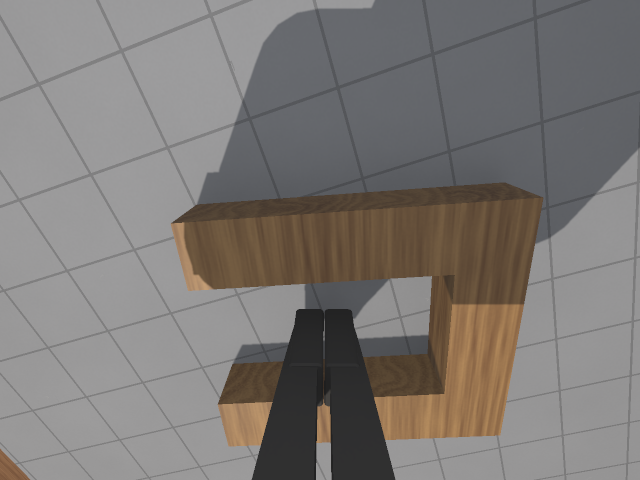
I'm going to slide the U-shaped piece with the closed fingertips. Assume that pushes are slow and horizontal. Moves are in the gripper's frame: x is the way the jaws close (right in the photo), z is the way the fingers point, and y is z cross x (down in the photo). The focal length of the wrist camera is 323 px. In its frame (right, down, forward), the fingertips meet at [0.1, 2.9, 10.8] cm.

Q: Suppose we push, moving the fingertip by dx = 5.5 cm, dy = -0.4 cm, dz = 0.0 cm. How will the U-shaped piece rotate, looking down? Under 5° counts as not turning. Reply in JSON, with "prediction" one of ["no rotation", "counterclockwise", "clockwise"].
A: {"prediction": "no rotation"}

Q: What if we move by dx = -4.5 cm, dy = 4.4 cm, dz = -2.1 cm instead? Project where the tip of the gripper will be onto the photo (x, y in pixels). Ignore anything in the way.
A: [186, 477]

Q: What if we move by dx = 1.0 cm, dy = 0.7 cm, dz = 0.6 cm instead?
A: [351, 334]
